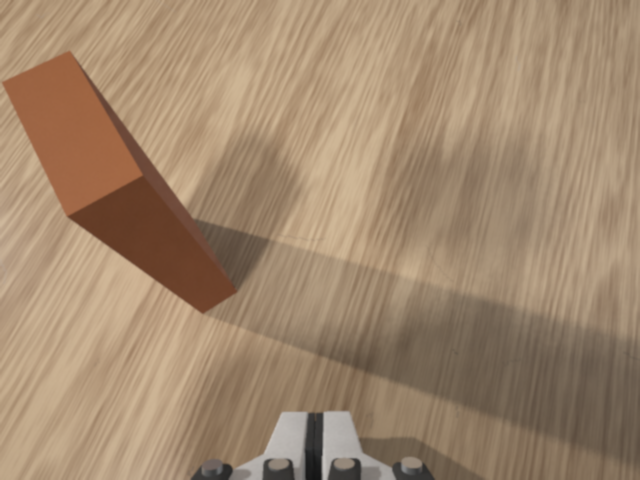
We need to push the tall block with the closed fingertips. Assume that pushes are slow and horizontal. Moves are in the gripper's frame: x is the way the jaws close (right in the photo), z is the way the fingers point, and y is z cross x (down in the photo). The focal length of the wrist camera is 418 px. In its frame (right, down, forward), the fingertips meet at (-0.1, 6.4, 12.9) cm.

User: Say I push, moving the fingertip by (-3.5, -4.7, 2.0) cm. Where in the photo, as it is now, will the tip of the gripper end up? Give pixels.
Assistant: (217, 288)

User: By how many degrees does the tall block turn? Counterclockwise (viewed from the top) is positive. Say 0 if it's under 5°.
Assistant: 0

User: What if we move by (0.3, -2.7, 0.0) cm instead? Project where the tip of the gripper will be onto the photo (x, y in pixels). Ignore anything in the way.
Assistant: (325, 359)

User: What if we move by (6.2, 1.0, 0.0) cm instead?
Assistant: (518, 478)

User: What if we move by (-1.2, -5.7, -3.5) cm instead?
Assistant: (255, 275)

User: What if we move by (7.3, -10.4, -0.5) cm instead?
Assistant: (562, 97)
